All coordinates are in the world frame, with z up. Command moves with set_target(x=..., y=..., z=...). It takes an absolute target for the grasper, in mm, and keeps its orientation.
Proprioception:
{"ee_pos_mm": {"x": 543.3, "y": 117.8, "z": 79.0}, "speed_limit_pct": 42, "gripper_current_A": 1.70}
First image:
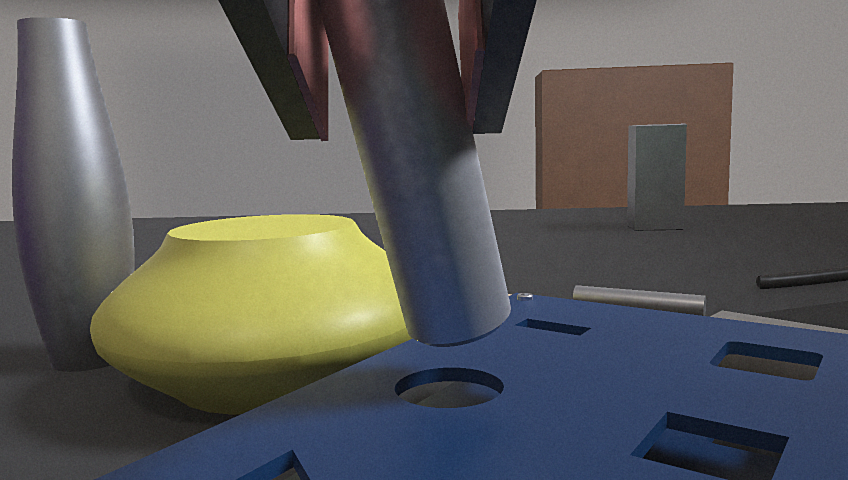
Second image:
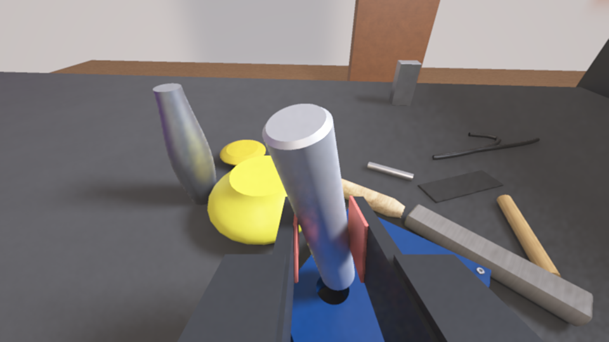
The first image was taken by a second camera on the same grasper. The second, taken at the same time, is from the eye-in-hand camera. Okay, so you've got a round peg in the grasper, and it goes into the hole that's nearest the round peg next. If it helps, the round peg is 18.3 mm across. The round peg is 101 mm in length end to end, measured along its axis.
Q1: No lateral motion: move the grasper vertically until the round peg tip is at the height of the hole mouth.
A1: set_target(x=543.3, y=117.8, z=68.9)
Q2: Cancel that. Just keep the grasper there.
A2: set_target(x=543.3, y=117.8, z=79.0)
